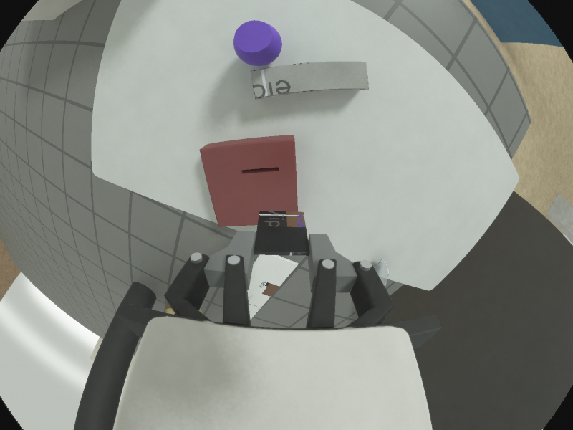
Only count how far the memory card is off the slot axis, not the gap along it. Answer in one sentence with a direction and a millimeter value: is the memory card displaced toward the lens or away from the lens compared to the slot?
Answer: It is displaced 11.1 mm away from the lens.

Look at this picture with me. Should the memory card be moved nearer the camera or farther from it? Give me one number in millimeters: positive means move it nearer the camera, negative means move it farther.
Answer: +11.1 mm

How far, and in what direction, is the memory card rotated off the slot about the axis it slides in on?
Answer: 6 degrees clockwise

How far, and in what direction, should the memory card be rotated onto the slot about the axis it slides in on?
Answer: 6 degrees counterclockwise

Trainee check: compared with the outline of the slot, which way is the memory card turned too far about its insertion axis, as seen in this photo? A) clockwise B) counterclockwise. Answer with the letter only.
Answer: A

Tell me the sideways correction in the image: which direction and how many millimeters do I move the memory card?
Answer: Left, 17.1 mm

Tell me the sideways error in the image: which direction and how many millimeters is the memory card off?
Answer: Right, 17.1 mm

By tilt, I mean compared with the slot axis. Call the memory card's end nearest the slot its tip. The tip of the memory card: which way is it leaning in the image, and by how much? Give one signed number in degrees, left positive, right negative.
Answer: 2°

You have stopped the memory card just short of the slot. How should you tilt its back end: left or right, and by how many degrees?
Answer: Left, 2°

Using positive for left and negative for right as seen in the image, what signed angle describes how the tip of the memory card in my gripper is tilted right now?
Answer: 2°
